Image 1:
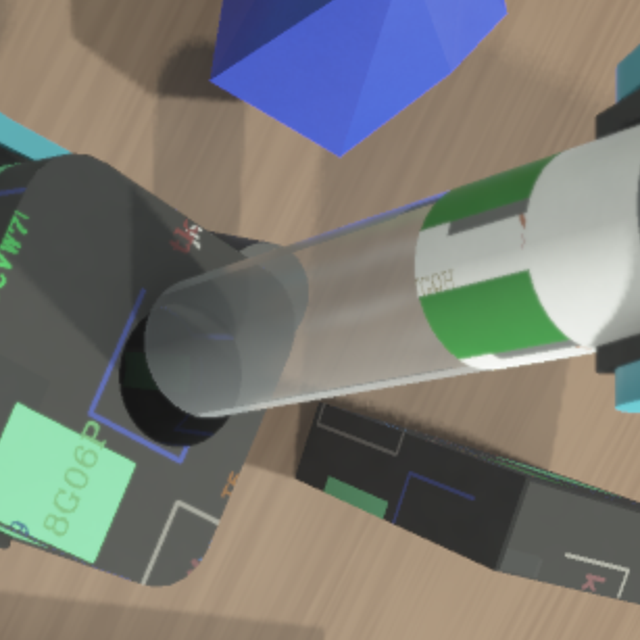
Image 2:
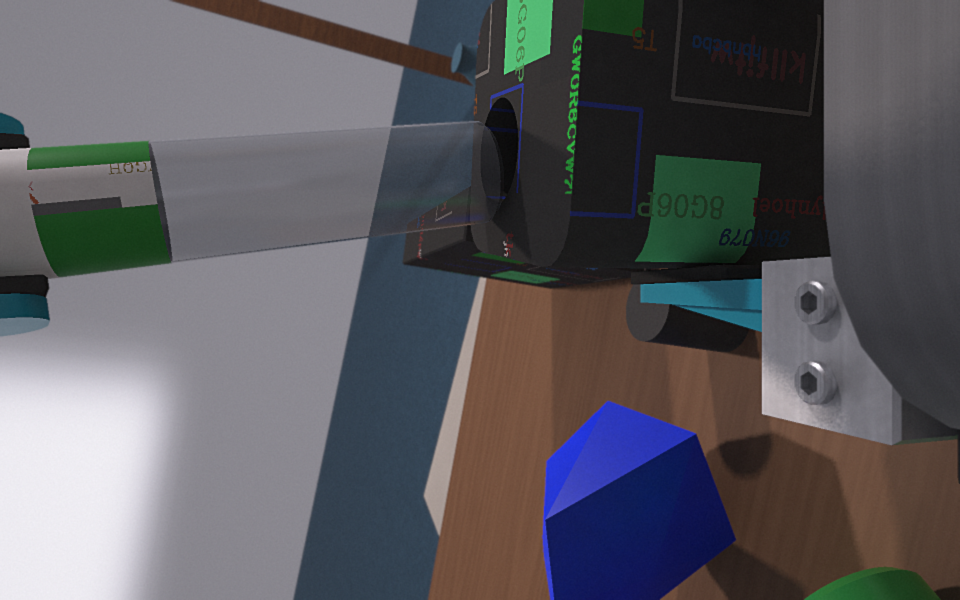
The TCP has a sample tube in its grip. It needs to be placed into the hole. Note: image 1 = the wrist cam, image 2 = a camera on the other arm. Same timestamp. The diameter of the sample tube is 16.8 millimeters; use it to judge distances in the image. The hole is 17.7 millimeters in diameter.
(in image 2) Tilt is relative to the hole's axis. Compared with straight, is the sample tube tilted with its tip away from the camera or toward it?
It's tilted with its tip away from the camera.
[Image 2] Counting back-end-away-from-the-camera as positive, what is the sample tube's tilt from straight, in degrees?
-4 degrees
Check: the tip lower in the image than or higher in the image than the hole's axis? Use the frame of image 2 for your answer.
Lower
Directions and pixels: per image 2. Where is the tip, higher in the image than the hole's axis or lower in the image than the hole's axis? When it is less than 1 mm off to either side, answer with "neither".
Lower
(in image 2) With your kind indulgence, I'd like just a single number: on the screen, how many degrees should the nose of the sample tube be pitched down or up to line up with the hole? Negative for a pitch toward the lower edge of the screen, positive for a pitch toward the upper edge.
-8°
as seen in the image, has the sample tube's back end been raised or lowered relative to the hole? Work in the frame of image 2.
it's been lowered.
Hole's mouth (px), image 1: (182,375)
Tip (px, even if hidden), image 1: (200,349)
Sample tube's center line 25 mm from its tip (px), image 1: (324,317)
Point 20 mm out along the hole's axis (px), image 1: (275,383)
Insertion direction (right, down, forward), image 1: [-0.57, -0.16, 0.80]
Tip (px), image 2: (484,172)
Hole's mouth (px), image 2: (497,151)
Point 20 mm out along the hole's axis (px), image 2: (379,142)
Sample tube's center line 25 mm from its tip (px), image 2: (335,186)
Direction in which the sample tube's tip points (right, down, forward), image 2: [0.91, -0.16, 0.38]
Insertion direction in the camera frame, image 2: [0.94, -0.01, 0.34]
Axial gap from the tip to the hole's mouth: 2.4 mm
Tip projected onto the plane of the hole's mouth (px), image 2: (497,173)
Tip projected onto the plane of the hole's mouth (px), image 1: (190,348)
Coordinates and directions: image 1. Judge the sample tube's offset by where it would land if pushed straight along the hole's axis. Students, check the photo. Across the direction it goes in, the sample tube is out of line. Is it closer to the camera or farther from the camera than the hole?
Farther
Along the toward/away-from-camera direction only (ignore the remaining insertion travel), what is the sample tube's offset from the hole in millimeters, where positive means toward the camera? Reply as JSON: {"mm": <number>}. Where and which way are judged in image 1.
{"mm": -1.0}
